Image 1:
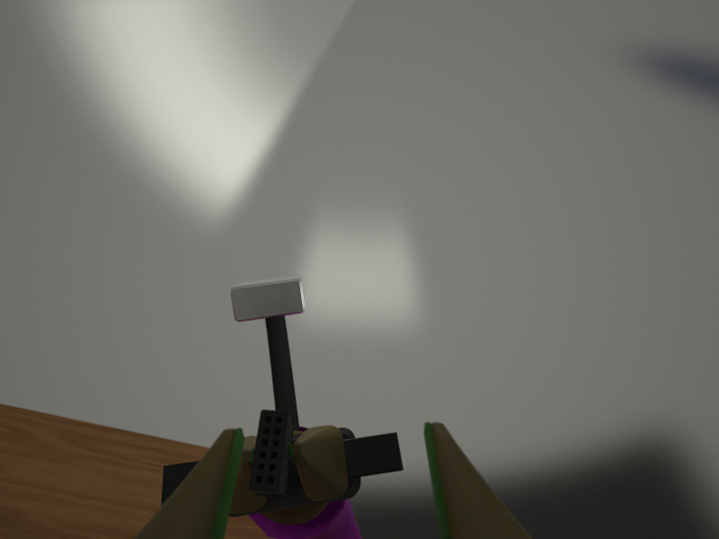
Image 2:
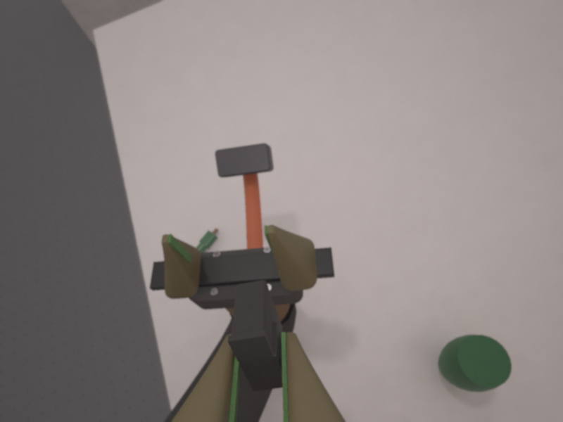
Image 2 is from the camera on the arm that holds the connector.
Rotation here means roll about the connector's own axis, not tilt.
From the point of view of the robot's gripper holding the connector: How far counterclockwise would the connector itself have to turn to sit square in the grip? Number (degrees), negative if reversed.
-11
